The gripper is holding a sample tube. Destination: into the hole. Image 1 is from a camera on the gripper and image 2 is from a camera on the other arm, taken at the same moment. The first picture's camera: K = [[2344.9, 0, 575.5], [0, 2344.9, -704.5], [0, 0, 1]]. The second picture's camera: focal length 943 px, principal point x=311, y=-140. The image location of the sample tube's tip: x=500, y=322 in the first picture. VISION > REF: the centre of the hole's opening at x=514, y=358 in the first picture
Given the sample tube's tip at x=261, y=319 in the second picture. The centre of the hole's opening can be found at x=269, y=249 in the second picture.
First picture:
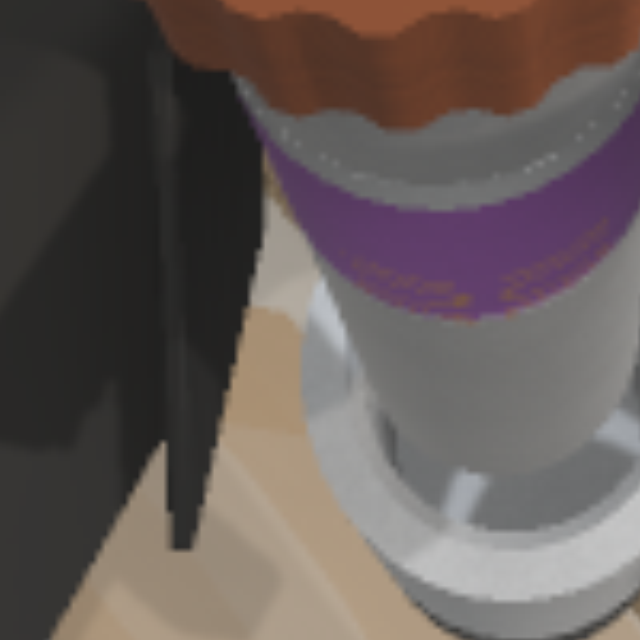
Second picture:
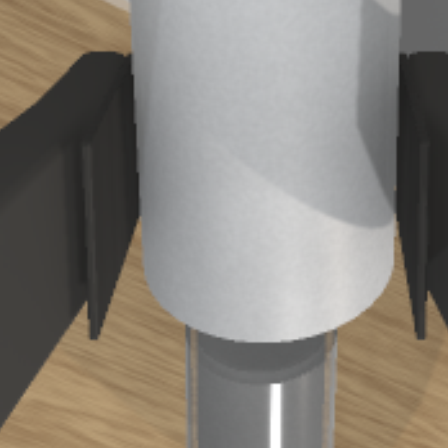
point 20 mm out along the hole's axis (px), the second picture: x=270, y=363
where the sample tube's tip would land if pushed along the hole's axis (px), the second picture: x=260, y=250
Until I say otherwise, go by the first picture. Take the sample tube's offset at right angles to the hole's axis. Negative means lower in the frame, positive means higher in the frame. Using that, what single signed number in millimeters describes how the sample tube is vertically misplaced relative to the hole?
+1 mm
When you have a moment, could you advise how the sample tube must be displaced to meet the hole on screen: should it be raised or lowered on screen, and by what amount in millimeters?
Lowered, 1 mm
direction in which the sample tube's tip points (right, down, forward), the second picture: [0.02, -0.97, -0.25]
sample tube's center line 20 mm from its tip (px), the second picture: x=260, y=429
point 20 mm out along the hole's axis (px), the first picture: x=510, y=317
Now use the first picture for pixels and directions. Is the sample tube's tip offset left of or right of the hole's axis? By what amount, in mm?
left, 1 mm
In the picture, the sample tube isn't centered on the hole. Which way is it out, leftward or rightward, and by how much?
Leftward, 1 mm
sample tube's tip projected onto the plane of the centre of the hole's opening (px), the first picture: x=503, y=346
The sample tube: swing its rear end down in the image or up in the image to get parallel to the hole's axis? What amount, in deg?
down, 1°
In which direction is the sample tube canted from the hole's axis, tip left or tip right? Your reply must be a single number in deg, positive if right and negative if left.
1
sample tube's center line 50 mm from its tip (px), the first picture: x=477, y=170
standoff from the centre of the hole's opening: 12 mm
